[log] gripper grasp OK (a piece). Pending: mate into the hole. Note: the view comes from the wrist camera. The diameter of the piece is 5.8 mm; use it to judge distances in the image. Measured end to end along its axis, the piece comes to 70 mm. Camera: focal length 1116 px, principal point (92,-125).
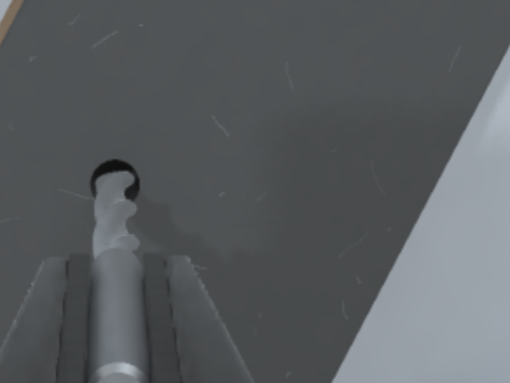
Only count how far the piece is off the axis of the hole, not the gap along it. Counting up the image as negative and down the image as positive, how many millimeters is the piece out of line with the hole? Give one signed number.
-1 mm
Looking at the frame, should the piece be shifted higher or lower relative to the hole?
Lower
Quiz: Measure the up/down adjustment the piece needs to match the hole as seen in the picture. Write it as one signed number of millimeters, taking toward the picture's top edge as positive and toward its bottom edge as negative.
-1 mm
